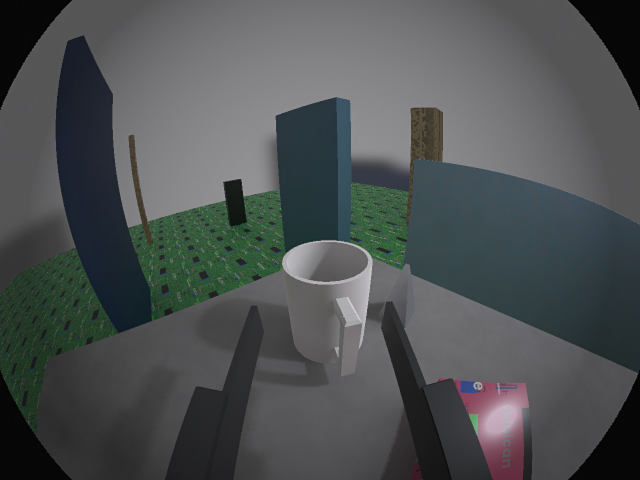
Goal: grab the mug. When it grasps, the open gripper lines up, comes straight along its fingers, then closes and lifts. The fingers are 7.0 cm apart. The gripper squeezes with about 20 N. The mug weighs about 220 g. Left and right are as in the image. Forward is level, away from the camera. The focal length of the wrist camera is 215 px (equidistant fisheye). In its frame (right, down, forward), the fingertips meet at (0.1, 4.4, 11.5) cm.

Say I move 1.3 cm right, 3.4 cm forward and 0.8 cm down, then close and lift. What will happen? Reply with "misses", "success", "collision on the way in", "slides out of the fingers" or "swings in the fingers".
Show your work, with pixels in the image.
Open fingertips: (291, 293) and (388, 289)
Their height above the table: 8.8 cm
Way in: clear.
The fingers overlap it by 2.8 cm from their tips.
Width at the pads: 2.3 cm
Once gripped, the pads press on it head-on.
Weight: about 220 g
Center of mass: (329, 311)
The pads can hold that.
Answer: success
